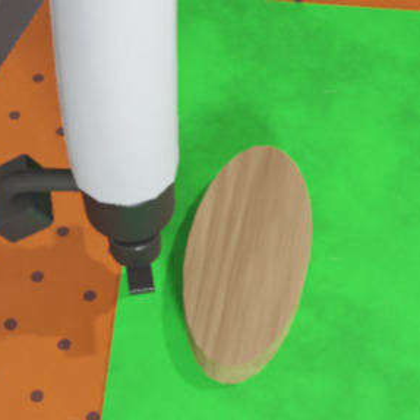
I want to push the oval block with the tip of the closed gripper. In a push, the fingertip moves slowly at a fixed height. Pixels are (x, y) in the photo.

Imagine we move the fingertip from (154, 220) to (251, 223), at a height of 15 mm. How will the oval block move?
It slides, and turns clockwise by about 25° (seen from above).

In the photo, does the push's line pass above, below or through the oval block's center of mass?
Above it

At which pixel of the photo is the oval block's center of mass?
(247, 260)
